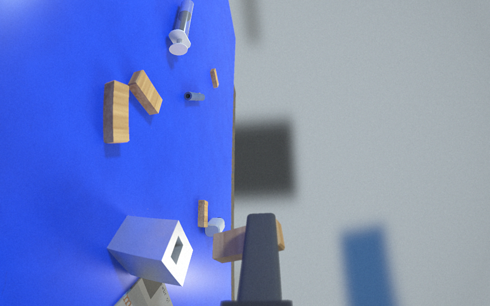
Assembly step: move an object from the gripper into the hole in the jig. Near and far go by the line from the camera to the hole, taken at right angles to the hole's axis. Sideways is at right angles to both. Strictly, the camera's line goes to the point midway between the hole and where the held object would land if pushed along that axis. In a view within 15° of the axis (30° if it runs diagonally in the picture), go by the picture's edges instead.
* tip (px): [216, 249]
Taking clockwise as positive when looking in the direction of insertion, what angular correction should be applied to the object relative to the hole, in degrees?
14°
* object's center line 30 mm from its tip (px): [263, 238]
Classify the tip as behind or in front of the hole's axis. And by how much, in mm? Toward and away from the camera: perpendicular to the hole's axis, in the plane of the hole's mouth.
behind, 1.8 mm
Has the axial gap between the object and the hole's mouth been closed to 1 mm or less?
no
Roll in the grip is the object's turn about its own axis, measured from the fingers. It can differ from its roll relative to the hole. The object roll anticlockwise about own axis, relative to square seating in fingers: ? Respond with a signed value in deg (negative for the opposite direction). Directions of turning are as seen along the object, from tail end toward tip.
25
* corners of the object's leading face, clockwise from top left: [213, 236], [219, 240], [219, 261], [212, 257]
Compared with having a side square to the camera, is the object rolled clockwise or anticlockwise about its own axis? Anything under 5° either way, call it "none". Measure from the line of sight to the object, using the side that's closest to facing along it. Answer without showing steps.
clockwise
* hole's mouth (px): [177, 250]
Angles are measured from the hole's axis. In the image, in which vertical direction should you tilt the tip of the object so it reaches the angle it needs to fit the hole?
Up
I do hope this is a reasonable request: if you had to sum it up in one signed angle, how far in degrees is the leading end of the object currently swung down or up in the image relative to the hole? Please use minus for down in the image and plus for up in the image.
-11°
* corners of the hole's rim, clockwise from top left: [178, 235], [183, 244], [176, 266], [170, 256]
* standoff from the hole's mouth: 24.5 mm
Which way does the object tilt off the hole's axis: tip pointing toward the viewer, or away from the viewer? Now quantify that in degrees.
away, 18°
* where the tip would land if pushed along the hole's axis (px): [178, 246]
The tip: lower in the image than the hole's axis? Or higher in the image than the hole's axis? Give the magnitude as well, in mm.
higher, 2.8 mm
